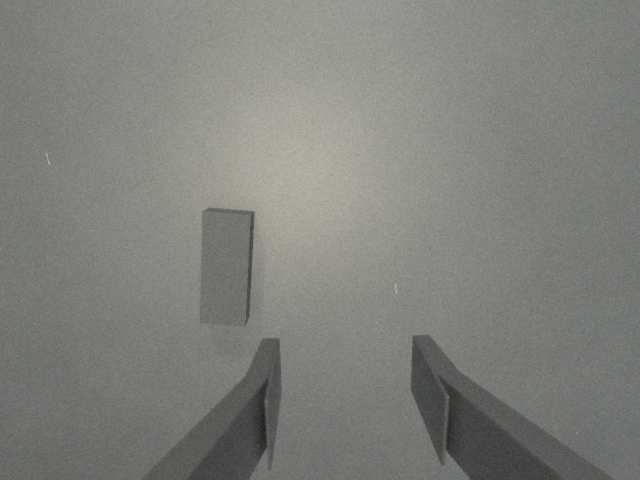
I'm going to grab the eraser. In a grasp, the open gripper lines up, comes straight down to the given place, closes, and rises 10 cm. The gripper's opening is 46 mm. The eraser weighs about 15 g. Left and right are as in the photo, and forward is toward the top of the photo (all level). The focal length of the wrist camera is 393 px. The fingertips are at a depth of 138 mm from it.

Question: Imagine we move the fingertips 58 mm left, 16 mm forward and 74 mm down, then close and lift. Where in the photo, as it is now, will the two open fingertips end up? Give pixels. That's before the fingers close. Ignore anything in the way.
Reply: (180, 264) and (268, 262)

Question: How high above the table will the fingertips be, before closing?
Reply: 8 mm

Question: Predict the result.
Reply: It's held firmly, and lifts cleanly.
